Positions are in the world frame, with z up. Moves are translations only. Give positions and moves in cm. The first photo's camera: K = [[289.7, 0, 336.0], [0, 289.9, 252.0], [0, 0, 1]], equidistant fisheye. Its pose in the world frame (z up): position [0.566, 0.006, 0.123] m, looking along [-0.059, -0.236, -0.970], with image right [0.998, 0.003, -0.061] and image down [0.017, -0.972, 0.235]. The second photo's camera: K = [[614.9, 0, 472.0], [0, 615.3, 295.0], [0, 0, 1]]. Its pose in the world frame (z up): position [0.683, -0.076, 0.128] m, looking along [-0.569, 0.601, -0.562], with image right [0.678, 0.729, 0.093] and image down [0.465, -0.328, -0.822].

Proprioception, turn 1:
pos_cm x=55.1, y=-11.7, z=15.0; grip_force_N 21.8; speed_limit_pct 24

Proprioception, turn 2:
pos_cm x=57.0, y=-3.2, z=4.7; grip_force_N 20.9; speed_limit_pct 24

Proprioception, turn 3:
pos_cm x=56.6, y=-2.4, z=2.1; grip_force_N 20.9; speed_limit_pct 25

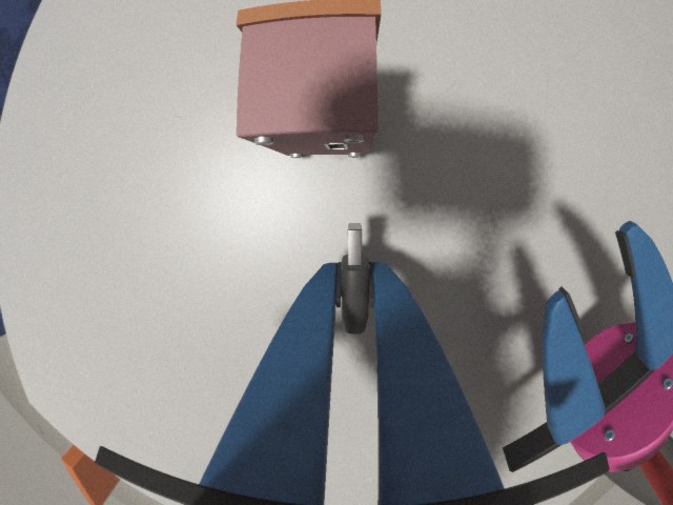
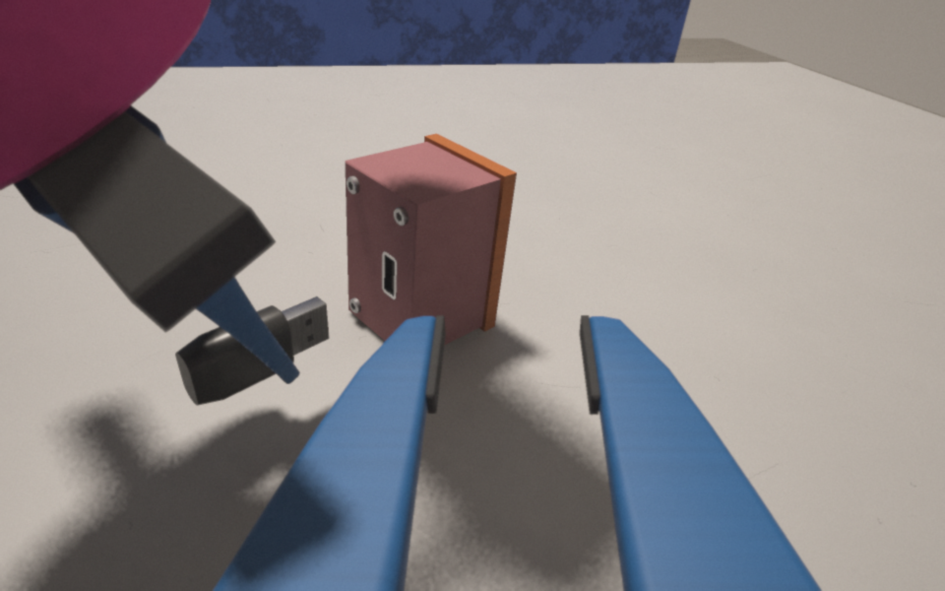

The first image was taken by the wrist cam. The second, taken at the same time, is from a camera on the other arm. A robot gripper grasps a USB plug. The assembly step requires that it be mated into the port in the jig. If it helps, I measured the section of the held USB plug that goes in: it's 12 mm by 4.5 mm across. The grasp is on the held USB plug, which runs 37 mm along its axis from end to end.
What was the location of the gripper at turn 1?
x=55.1, y=-11.7, z=15.0
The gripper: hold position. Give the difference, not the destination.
x=0.0, y=0.0, z=0.0
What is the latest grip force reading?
20.9 N
